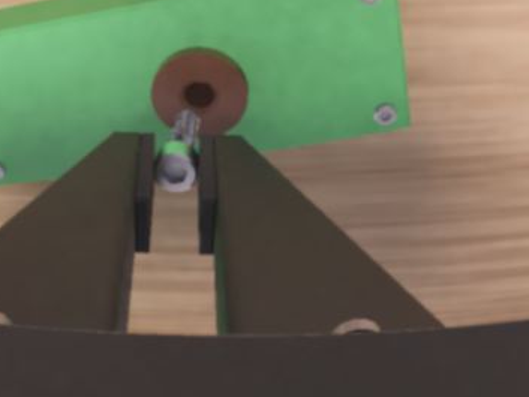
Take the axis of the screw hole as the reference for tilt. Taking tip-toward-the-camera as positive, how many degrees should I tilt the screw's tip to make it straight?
6 degrees
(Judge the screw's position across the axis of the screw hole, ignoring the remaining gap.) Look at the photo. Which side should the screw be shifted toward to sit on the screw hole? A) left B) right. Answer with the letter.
B
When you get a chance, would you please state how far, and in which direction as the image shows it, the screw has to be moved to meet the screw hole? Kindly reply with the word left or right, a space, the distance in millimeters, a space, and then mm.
right 1.6 mm
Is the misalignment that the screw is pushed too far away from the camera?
Yes
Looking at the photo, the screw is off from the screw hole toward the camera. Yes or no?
No
